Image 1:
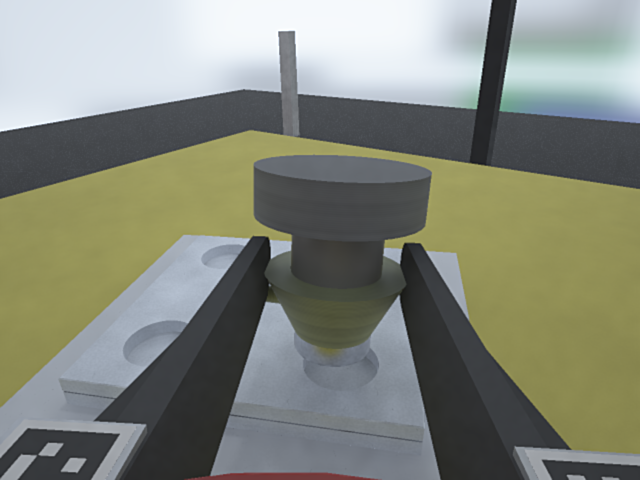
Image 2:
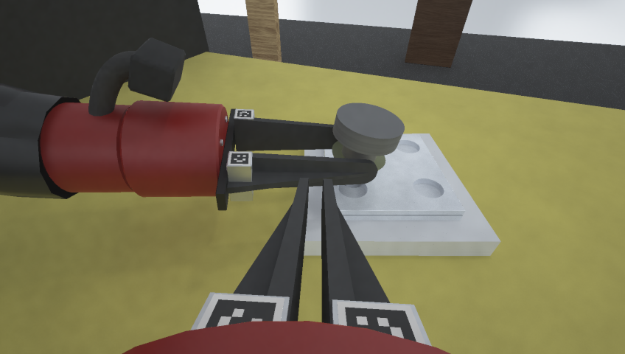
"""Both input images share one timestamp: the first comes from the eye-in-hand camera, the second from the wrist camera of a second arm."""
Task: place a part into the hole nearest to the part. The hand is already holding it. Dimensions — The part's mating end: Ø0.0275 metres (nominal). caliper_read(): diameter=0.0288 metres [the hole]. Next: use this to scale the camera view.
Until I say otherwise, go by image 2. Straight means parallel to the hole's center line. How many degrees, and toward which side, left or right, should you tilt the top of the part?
9 degrees, left
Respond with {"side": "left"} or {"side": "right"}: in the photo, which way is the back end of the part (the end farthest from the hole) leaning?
{"side": "right"}
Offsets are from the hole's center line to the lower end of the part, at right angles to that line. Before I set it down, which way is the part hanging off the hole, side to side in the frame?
Left
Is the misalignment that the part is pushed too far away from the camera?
Yes
